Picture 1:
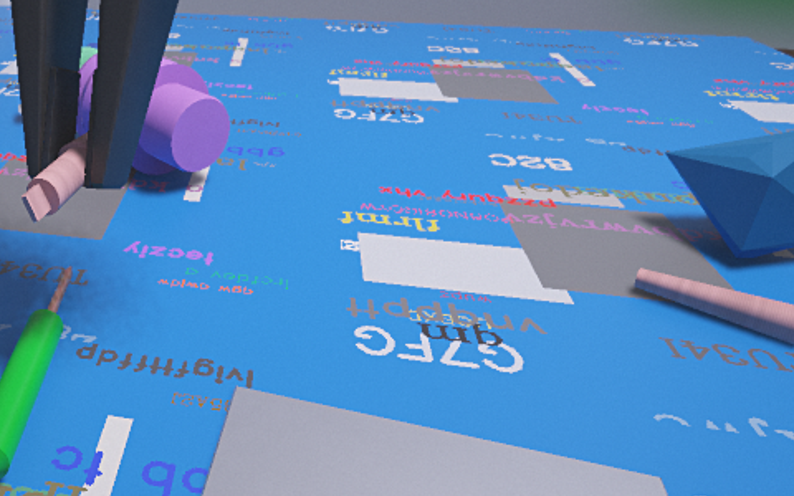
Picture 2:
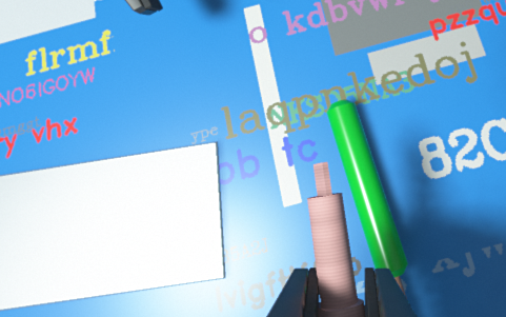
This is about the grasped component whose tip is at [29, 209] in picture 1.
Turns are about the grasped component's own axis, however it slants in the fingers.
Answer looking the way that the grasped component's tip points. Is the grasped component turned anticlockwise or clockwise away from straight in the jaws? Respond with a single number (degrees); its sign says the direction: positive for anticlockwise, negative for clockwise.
-22
